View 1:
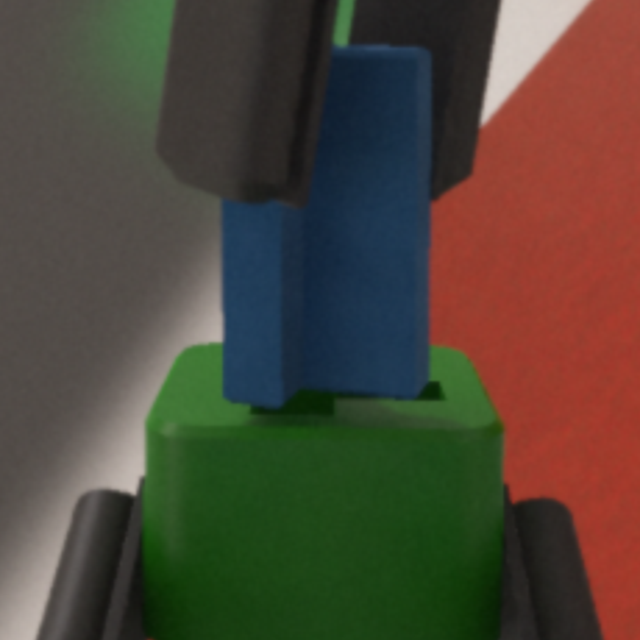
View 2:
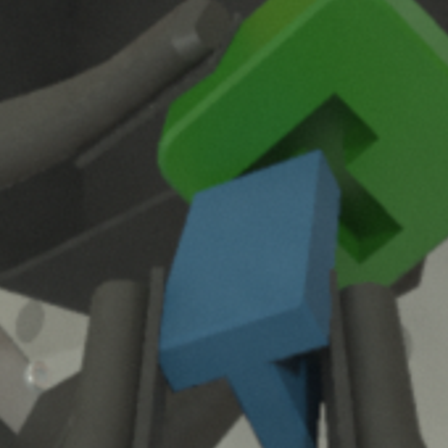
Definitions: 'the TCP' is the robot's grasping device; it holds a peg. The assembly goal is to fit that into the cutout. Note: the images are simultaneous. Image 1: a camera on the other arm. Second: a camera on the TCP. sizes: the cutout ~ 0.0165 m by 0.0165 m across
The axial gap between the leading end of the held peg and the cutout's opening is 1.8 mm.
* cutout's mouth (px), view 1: [348, 389]
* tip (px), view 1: [338, 385]
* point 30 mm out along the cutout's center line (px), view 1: [354, 44]
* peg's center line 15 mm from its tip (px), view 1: [337, 206]
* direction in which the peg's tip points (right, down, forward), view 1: [0.00, 0.99, 0.11]
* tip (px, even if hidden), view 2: [285, 227]
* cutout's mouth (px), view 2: [330, 194]
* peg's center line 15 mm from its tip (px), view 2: [272, 307]
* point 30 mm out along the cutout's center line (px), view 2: [341, 354]
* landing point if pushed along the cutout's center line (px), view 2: [285, 219]
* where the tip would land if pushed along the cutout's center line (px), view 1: [337, 406]

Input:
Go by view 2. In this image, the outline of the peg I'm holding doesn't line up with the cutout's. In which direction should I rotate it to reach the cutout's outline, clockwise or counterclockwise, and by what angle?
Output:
Counterclockwise, 19°.

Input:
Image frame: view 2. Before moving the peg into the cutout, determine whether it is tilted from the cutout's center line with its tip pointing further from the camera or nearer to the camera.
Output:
nearer

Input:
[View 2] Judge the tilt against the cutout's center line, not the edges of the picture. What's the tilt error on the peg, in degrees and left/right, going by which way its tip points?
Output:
4° right

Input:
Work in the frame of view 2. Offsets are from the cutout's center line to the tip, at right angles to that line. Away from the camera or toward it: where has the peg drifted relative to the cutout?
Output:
Away from it

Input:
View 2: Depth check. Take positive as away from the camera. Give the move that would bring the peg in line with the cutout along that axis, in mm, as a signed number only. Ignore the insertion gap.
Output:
-2.9
